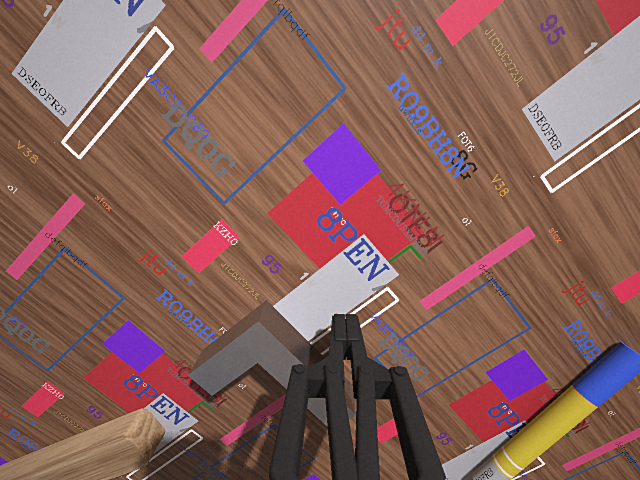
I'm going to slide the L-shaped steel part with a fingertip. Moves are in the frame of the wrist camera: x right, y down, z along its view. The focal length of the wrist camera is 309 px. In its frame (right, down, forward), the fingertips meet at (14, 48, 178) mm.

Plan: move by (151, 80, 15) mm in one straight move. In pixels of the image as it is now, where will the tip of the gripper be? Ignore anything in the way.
(584, 444)

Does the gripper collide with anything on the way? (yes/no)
no
